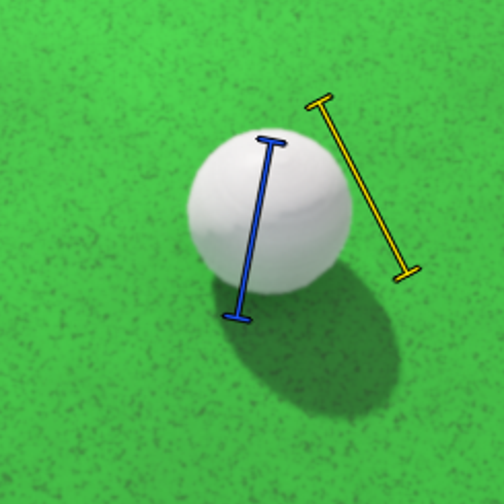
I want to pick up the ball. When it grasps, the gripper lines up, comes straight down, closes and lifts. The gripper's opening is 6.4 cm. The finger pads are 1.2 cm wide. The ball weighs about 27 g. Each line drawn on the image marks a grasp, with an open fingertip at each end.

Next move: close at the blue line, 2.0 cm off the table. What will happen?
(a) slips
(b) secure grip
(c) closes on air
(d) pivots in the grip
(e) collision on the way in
b
